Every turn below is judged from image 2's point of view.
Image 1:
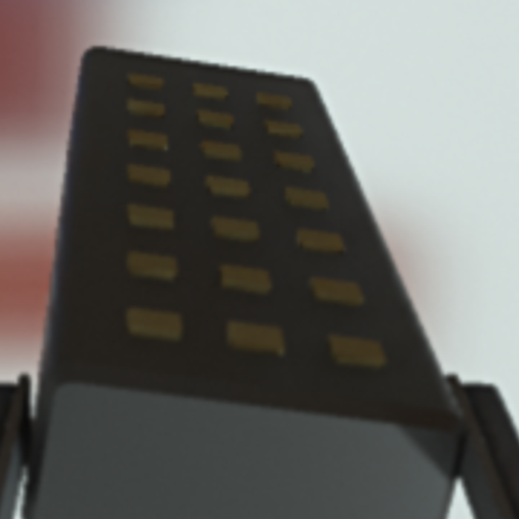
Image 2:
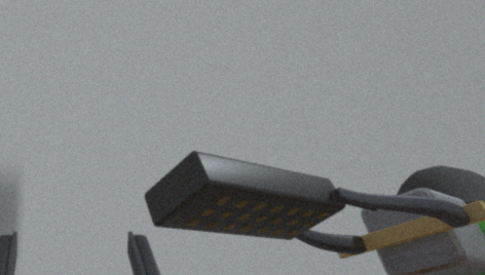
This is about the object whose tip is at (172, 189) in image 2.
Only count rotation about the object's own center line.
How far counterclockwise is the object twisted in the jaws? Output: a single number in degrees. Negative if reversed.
10

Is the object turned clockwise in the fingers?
no
